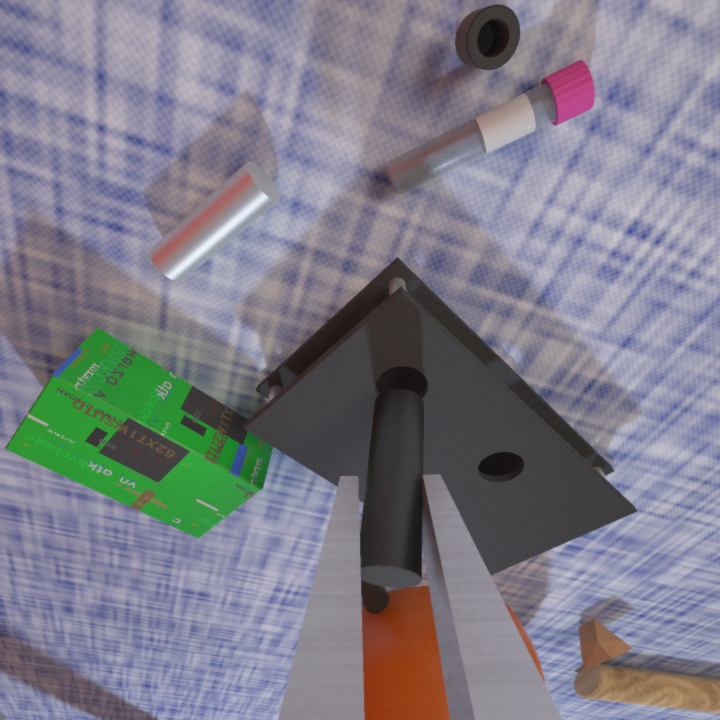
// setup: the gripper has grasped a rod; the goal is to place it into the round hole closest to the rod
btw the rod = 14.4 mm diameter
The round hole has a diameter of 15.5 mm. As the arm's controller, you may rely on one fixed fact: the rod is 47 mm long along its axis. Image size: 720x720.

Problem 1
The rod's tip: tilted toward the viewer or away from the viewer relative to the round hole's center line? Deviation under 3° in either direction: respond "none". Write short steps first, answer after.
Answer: Tip at [399, 404]
30 mm back along its center line: [393, 502]
If it were straight, that would be at [405, 489]
The difference has a component of 14.7 px away from the viewer
At about 2.62 px/mm, that's 14.7 / 2.62 = 5.6 mm
Its tail end leans asin(5.6 / 30) = 11° that way, so its tip points toward the viewer
Final answer: Toward
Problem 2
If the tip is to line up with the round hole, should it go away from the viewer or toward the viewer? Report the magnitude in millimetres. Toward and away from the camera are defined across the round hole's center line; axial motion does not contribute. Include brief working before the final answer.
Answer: Tip at [399, 404], round hole at [401, 387]
Gap along the axis ≈ 3.9 mm
Pushed straight in, it lands at [398, 395]
Its miss has a component of 8.2 px away from the viewer
Scale that way ≈ 2.59 px/mm
Offset = 8.2 / 2.59 = 3.2 mm
Final answer: Toward, 3.2 mm
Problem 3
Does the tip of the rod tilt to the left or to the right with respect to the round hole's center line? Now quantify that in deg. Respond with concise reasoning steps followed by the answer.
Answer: Tip at [399, 404]
30 mm back along its center line: [393, 502]
If it were straight, that would be at [405, 489]
The difference has a component of 13.7 px to the left
At about 4.17 px/mm, that's 13.7 / 4.17 = 3.3 mm
Its tail end leans asin(3.3 / 30) = 6° that way, so its tip points to the right
Final answer: Right, 6°
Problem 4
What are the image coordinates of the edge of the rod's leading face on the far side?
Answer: [400, 418]
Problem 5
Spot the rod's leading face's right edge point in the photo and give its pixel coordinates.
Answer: [424, 404]
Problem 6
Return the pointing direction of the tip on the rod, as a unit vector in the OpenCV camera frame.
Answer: [0.11, -0.73, 0.67]
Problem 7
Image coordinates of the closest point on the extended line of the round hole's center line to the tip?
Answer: [402, 395]
